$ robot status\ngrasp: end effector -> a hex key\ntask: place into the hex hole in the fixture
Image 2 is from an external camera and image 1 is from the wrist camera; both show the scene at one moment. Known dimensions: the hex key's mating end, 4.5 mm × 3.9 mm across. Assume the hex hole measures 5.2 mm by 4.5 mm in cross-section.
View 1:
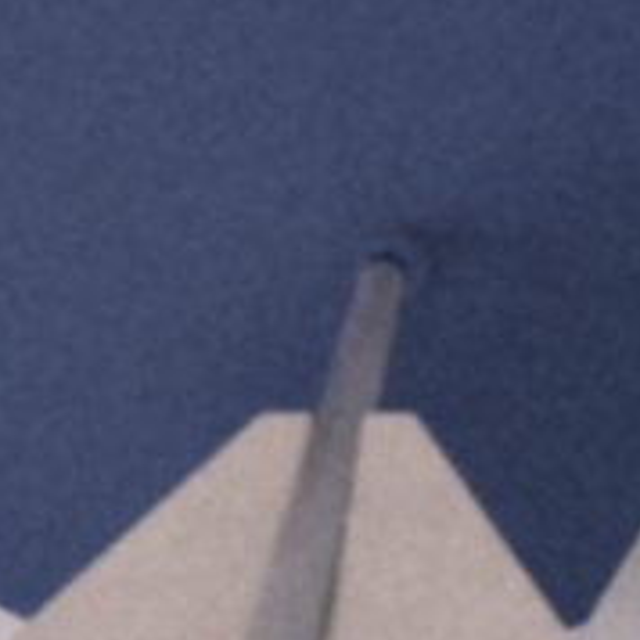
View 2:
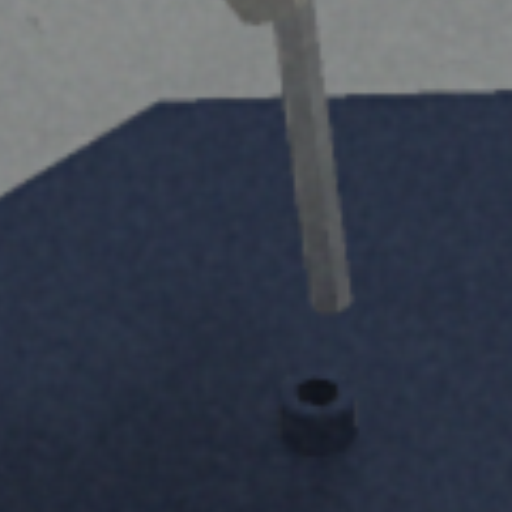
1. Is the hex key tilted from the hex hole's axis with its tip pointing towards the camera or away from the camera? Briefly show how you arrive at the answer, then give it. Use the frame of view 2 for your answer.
Tip at (331, 305)
30 mm back along its center line: (299, 58)
If it were straight, that would be at (334, 65)
The difference has a component of 9.4 px away from the camera
At about 5.59 px/mm, that's 9.4 / 5.59 = 1.7 mm
Its tail end leans asin(1.7 / 30) = 3° that way, so its tip points towards the camera
Answer: Towards

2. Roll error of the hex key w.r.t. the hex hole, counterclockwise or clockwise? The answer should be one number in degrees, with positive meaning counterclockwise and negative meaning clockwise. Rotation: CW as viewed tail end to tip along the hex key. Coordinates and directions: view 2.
10

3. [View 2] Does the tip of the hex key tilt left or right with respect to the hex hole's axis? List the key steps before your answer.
Tip at (331, 305)
30 mm back along its center line: (299, 58)
If it were straight, that would be at (334, 65)
The difference has a component of 35.8 px left
At about 9.94 px/mm, that's 35.8 / 9.94 = 3.6 mm
Its tail end leans asin(3.6 / 30) = 7° that way, so its tip points right
Answer: Right

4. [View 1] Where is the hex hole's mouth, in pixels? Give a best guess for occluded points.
(388, 272)

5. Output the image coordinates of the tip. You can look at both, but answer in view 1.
(381, 280)

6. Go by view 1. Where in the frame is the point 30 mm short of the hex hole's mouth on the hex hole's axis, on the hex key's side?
(369, 335)

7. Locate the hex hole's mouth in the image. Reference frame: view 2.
(317, 392)

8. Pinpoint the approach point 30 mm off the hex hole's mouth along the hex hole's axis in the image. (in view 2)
(319, 161)

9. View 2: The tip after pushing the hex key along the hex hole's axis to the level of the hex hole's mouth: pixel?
(330, 393)

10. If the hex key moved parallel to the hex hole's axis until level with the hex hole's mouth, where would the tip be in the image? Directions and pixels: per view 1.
(388, 259)

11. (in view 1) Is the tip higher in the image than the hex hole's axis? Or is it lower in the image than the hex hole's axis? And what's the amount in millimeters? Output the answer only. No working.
1.4 mm higher

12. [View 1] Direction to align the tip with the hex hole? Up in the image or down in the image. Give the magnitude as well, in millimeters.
1.4 mm down

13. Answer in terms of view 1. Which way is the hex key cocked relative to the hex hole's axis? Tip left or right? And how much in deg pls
2° right

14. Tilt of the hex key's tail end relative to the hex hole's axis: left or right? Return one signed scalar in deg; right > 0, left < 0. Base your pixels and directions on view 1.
-2
